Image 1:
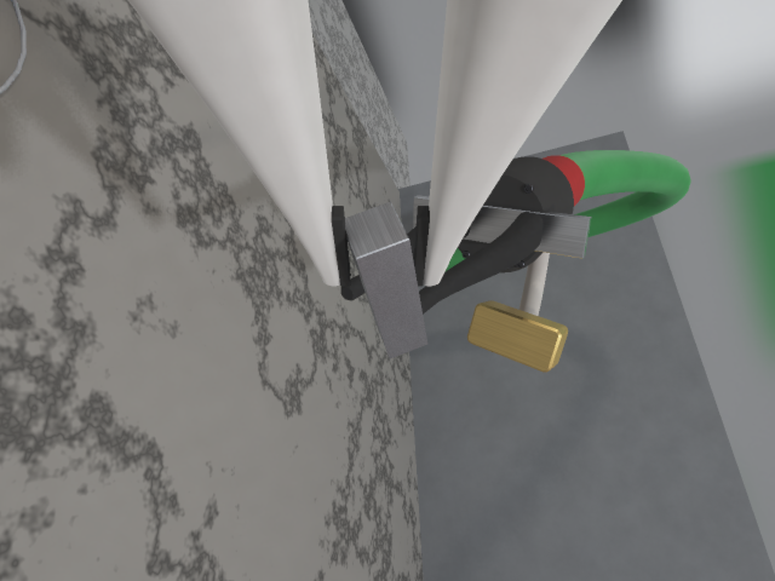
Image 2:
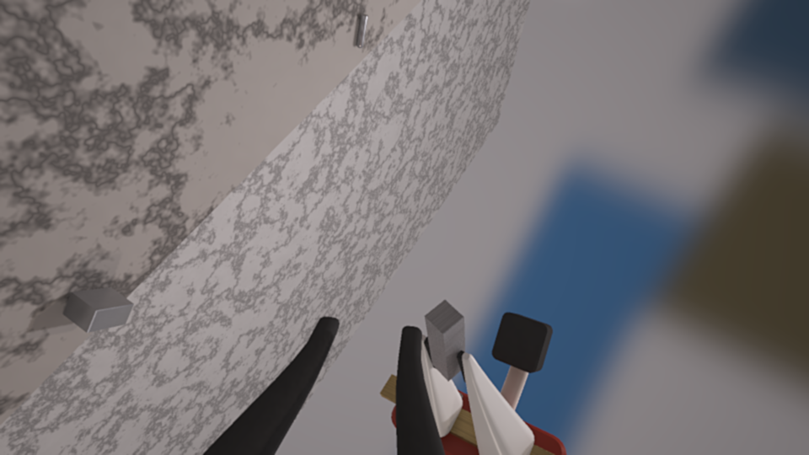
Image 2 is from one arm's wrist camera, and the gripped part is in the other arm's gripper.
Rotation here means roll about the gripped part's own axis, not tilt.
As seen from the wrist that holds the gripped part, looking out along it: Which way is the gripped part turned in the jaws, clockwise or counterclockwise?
Counterclockwise
